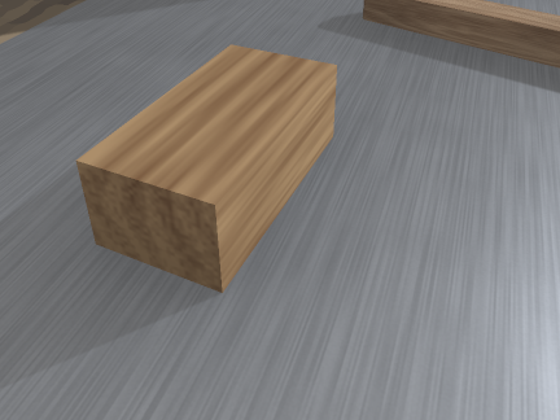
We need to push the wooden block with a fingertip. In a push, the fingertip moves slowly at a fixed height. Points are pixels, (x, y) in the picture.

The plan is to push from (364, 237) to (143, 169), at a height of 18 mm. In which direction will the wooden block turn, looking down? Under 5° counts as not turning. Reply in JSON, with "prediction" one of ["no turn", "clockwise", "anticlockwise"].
{"prediction": "clockwise"}
